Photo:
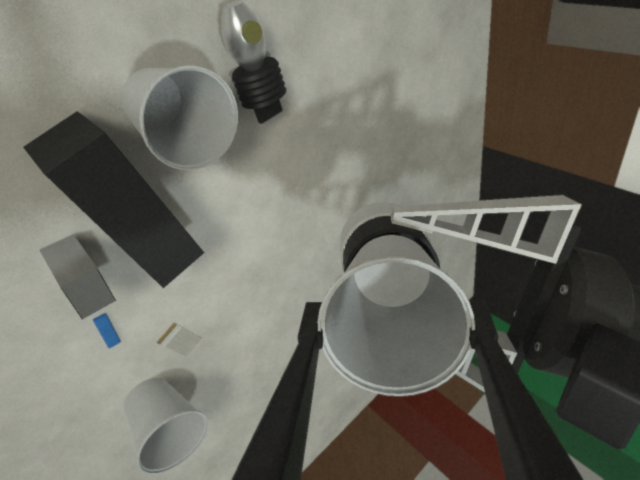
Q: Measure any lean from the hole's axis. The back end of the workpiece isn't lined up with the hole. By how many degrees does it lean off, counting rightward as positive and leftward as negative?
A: -6.0°

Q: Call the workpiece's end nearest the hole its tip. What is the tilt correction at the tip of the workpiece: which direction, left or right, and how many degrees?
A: Left, 6.0°

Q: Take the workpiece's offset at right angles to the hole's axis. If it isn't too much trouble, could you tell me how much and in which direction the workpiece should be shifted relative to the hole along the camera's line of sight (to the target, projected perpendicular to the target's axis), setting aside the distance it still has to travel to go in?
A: 5 mm away from the camera

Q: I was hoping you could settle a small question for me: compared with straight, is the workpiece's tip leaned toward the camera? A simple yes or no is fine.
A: No

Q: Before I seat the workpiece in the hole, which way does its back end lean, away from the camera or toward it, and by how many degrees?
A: Toward the camera, by 2.9 degrees.
